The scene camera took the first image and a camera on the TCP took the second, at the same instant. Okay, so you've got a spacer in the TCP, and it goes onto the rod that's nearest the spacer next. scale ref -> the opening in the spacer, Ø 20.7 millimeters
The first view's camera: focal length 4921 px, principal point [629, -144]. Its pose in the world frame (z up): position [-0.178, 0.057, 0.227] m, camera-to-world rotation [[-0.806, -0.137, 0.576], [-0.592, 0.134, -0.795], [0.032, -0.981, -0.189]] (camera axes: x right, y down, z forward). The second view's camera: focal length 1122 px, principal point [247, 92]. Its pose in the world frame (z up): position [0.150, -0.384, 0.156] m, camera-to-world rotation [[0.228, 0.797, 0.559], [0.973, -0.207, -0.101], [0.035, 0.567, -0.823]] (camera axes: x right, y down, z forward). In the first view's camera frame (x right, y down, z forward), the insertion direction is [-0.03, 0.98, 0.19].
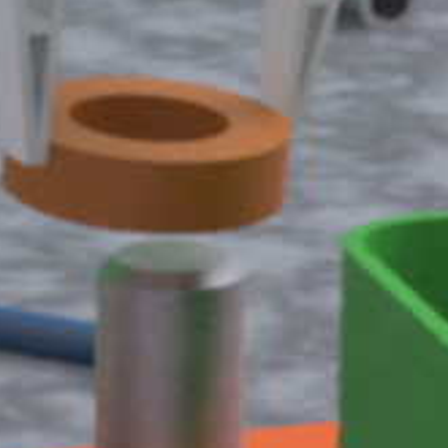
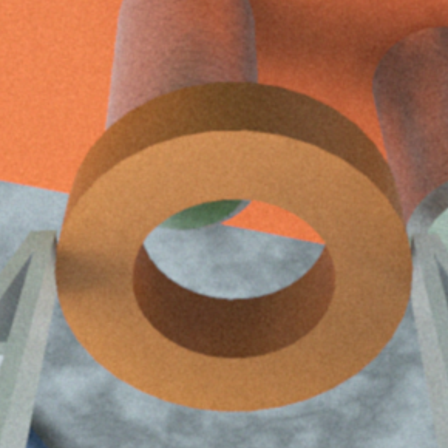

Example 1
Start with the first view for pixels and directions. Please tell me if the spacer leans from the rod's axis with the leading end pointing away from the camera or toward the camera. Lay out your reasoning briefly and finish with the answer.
If it were straight, the spacer would be seen about 75° from end-on
It's seen about 72° from end-on
Its back end leans 75 - 72 = 3° toward the camera, so its leading end points away from the camera
So: Away
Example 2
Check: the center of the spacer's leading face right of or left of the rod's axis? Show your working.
Leading end at [142, 190], rod at [171, 255]
Gap along the axis ≈ 9.9 mm
Pushed straight on, it lands at [141, 264]
Its miss has a component of 29.8 px left
Scale that way ≈ 7.8 px/mm
Offset = 29.8 / 7.8 = 3.8 mm
So: Left
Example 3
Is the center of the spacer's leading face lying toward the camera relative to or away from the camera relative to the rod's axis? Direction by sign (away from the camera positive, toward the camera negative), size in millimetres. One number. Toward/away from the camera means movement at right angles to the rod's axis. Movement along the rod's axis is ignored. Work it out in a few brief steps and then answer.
The first view: leading end at [142, 190], rod at [171, 255]
The second view: leading end at [234, 225], rod at [183, 180]
Let g be the gap along the axis, d the offset away from the first view's camera, and s the offset to the right in the first view
s ≈ -3.8 mm
In the first view it looks 8.3 mm out along the axis: 0.96 g + 0.27 d = 8.3
In the second view it looks 5.7 mm across the axis (right is positive): -0.54 d - 0.84 s = 5.7
Solving: g = 10.0 mm, d = -4.6 mm
So: -4.6
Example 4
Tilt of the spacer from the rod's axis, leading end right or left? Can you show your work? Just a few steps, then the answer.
Leading end at [142, 190]
10 mm back along its center line: [149, 115]
If it were straight, that would be at [143, 114]
The difference has a component of 5.7 px right
At about 7.88 px/mm, that's 5.7 / 7.88 = 0.7 mm
Its back end leans asin(0.7 / 10) = 4° that way, so its leading end points left
So: Left
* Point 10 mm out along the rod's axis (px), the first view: [172, 180]
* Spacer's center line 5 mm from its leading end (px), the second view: [234, 253]
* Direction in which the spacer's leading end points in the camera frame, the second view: [0.00, -0.50, 0.87]
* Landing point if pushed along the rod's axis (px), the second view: [232, 168]
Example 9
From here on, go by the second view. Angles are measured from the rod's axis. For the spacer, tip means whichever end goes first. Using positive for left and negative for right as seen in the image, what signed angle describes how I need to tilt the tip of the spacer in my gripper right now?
2°
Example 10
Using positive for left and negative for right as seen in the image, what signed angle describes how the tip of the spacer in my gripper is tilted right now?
-2°
